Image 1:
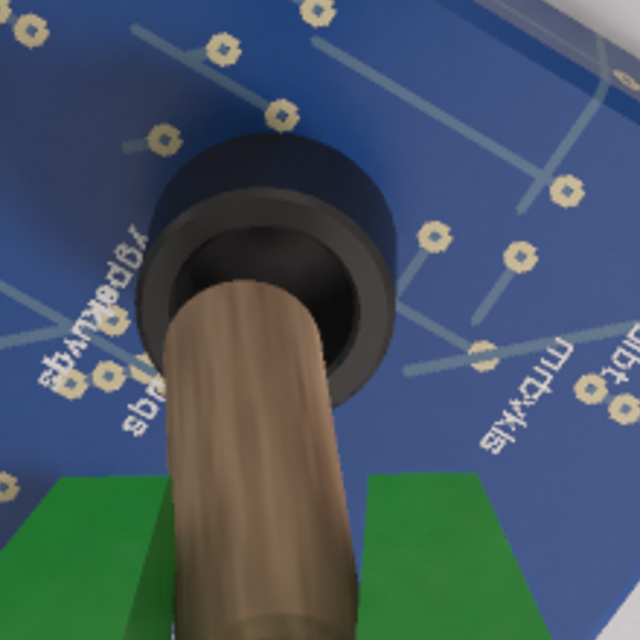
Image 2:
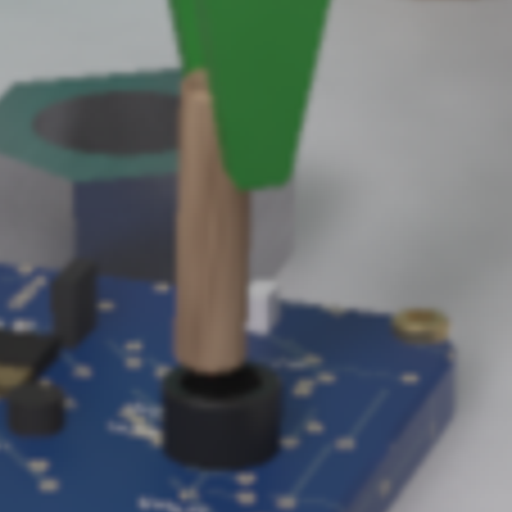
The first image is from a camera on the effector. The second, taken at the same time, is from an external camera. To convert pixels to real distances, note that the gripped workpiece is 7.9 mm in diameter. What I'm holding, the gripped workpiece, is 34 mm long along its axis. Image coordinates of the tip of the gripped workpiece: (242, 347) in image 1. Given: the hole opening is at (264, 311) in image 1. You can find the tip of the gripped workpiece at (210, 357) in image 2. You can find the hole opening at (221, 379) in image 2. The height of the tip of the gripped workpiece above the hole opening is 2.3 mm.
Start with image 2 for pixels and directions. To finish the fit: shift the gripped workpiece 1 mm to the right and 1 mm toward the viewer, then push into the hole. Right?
No. Tilt the gripped workpiece's rear end 6 degrees away from the viewer, pivoting on its tip. Then make that move, and push it straight in.
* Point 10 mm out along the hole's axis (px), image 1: (253, 399)
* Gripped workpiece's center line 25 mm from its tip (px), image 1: (266, 598)
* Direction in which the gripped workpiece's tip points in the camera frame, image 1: [-0.09, -0.34, 0.94]
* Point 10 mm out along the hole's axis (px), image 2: (221, 295)
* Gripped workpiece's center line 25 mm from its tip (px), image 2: (216, 154)
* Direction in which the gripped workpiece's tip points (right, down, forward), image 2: [0.02, 0.88, 0.48]
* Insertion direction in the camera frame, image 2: [0.04, 0.92, 0.39]
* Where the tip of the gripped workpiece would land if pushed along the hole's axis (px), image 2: (210, 376)
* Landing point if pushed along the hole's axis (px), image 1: (244, 328)
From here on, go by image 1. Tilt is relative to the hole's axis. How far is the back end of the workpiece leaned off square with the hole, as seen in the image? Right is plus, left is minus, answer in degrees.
6°
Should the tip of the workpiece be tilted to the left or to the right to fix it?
The tip should be tilted to the right.
